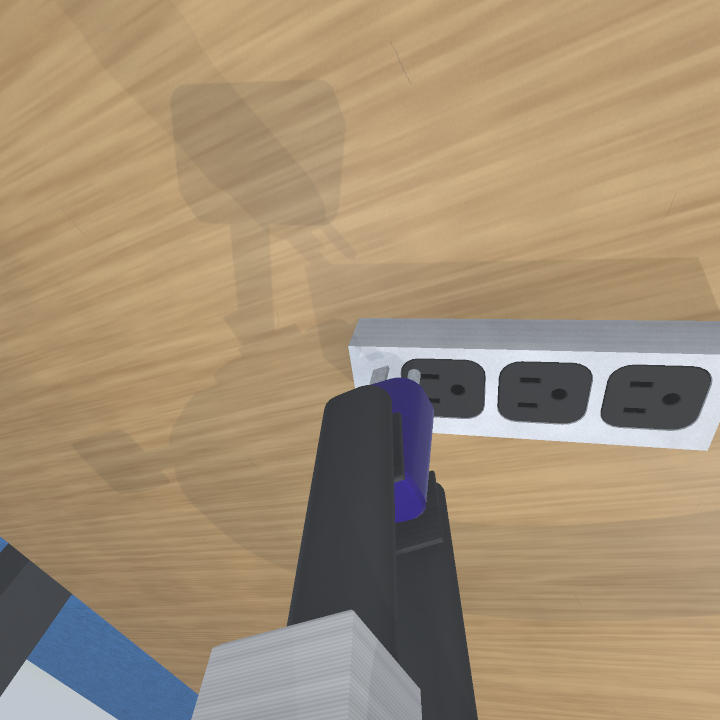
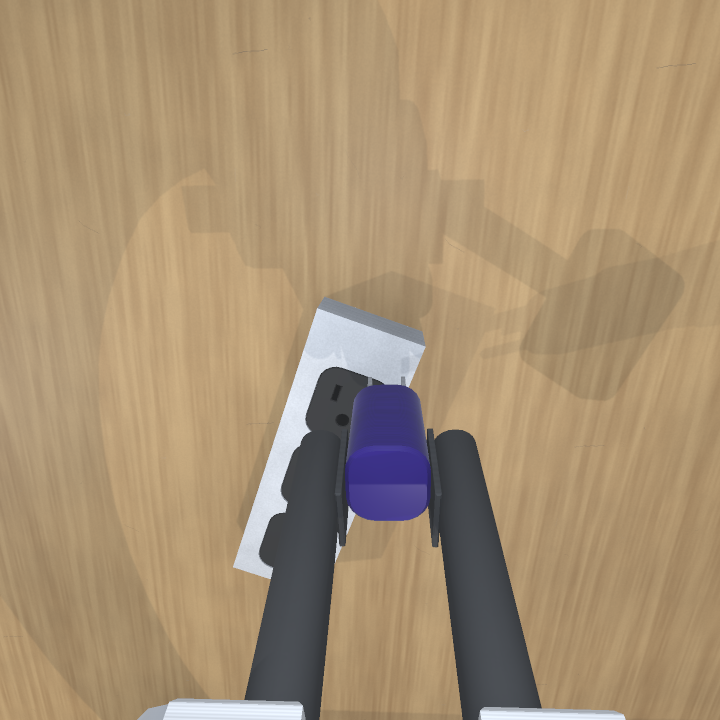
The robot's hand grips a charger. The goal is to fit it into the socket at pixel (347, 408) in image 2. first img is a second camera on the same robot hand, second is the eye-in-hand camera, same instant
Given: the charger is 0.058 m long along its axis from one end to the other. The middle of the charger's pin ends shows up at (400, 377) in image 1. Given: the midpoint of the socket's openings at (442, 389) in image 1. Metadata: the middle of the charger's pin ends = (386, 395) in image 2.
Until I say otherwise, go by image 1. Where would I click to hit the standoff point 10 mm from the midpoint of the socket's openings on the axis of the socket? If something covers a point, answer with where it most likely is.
(440, 406)
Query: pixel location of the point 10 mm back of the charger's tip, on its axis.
(397, 393)
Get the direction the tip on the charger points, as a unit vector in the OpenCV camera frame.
[0.18, -0.56, 0.81]
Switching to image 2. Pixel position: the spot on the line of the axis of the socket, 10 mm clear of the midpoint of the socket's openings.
(344, 419)
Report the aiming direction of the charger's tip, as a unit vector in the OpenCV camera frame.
[0.05, -0.37, 0.93]
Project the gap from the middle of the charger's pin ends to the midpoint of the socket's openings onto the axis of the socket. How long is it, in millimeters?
8.4 mm
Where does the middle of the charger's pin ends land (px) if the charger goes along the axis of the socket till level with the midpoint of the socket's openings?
(387, 387)
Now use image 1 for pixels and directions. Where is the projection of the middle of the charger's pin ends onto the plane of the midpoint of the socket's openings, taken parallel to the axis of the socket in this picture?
(403, 364)
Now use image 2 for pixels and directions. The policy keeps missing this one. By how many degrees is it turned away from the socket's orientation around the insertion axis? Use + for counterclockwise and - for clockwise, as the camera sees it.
20.9°
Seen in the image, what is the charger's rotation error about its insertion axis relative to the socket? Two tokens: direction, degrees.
anticlockwise 20.9
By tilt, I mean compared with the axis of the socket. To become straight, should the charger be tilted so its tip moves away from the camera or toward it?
It should be tilted so its tip moves away from the camera.
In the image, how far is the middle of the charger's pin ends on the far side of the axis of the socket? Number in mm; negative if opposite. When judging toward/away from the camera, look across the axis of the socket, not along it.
-12.0
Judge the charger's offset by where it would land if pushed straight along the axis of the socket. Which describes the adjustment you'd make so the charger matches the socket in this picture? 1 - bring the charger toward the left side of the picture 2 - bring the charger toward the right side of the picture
1
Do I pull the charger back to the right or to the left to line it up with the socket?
left
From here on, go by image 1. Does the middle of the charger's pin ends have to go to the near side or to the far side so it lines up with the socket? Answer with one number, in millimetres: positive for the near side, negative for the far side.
-9.4
